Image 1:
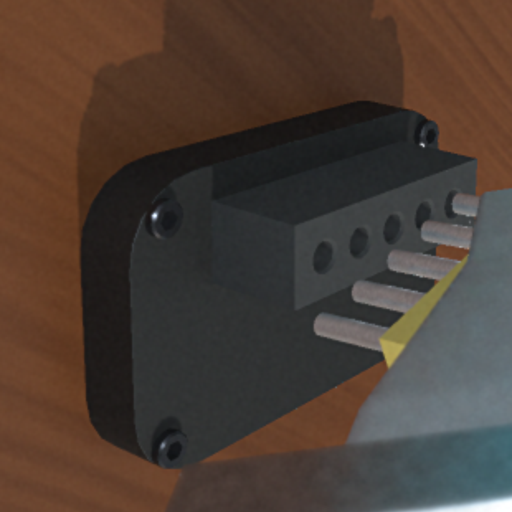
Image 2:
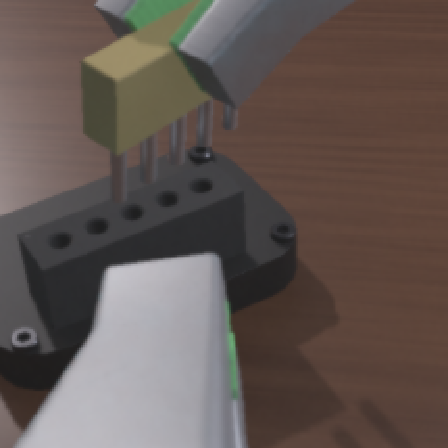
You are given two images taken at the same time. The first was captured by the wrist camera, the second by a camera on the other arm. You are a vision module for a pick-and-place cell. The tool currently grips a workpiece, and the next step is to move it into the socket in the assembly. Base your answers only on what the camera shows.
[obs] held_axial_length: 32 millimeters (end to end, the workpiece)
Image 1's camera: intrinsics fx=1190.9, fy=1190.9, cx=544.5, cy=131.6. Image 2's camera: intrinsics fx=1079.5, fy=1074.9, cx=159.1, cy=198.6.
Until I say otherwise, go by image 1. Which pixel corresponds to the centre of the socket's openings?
[394, 227]
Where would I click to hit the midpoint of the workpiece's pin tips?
[394, 259]
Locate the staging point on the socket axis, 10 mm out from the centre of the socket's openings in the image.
[446, 242]
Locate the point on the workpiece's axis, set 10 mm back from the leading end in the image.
[448, 270]
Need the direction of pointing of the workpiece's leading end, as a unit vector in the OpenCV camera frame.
[-0.83, -0.09, 0.55]
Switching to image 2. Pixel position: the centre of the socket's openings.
[132, 212]
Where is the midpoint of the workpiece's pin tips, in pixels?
[176, 160]
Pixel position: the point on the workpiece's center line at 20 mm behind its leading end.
[179, 78]
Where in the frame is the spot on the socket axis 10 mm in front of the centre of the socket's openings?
[127, 172]
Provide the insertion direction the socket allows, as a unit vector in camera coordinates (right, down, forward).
[0.08, 0.79, 0.61]
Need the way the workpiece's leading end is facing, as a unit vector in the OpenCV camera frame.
[-0.02, 0.75, 0.66]
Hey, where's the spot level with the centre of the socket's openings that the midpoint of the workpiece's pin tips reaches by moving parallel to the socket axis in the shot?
[179, 194]
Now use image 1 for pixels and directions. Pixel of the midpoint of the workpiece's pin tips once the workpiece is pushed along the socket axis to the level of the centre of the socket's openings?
[349, 246]
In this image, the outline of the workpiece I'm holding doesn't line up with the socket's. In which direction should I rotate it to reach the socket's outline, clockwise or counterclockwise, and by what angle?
Clockwise, 18°.
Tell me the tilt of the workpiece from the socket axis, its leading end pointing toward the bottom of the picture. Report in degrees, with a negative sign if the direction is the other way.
4
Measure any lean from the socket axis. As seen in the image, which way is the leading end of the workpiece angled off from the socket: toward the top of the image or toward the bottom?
bottom
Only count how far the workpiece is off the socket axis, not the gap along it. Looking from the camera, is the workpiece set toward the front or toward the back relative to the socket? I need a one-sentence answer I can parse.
It is set toward the front.
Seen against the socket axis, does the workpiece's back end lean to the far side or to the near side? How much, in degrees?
5 deg to the near side
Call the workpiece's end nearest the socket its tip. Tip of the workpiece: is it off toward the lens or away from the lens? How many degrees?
Away from the lens, 5°
